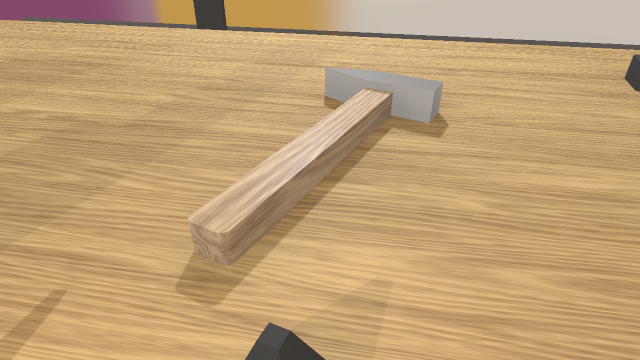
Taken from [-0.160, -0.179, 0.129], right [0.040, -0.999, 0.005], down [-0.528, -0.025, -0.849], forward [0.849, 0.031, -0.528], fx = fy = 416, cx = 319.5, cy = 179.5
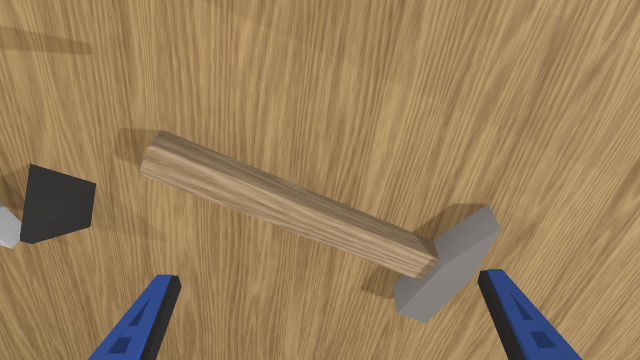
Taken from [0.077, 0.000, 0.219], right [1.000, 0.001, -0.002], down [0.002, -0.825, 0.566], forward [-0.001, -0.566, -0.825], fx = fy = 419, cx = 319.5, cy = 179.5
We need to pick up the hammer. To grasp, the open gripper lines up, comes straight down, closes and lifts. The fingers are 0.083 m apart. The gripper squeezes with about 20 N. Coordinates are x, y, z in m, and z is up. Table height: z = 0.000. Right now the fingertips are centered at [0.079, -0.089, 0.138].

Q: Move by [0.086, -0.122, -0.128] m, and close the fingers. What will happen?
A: A finger hits the hammer on the way in.

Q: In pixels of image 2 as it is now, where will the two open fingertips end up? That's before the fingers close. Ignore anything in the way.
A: [387, 260] and [507, 258]
